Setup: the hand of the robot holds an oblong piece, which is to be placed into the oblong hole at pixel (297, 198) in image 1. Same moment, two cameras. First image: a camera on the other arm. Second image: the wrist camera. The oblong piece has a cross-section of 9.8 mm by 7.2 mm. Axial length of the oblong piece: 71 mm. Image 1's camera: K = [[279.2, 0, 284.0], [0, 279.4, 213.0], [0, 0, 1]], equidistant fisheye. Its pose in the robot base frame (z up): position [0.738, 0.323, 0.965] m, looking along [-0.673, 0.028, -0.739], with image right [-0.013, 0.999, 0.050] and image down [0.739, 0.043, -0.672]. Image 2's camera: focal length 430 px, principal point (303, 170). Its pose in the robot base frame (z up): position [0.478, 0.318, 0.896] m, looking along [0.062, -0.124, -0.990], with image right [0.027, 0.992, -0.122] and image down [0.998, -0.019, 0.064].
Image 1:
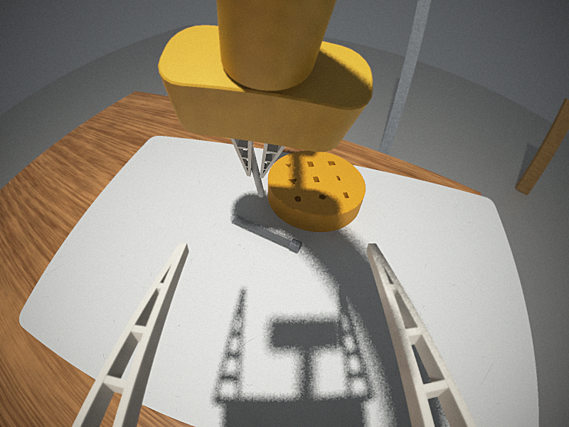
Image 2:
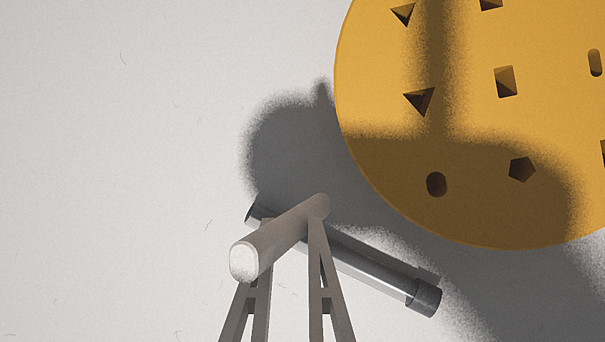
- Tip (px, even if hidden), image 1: (261, 194)
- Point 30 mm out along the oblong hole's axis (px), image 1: (300, 180)
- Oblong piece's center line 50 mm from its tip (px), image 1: (253, 162)
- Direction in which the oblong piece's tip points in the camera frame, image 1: [0.12, 0.64, 0.76]
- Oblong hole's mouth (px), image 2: (436, 184)
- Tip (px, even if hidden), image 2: (321, 205)
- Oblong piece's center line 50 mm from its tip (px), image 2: (274, 239)
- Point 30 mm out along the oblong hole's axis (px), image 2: (454, 194)
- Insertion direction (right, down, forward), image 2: [0.12, -0.06, 0.99]
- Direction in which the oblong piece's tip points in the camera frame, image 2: [0.29, -0.10, 0.95]
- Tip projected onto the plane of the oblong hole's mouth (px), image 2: (323, 201)
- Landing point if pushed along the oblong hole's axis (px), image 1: (261, 200)
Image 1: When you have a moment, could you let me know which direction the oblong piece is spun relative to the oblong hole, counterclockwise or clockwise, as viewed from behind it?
Clockwise
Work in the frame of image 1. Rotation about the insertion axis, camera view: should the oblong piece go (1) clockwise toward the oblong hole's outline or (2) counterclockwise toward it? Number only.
2
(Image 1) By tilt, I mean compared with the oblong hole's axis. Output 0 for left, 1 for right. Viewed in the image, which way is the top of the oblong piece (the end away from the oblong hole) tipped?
0
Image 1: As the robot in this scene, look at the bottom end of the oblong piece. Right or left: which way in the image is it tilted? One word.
right
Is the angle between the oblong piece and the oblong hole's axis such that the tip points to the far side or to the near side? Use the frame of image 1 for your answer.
Far side
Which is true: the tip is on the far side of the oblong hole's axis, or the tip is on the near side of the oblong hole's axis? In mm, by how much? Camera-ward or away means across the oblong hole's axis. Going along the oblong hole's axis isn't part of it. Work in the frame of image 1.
Near side, 6.7 mm
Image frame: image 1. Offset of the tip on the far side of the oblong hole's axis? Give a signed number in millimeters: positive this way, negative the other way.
-6.7
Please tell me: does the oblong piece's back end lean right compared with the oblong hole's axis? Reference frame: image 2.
No
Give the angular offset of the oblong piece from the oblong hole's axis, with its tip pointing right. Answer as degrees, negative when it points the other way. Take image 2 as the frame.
9.7
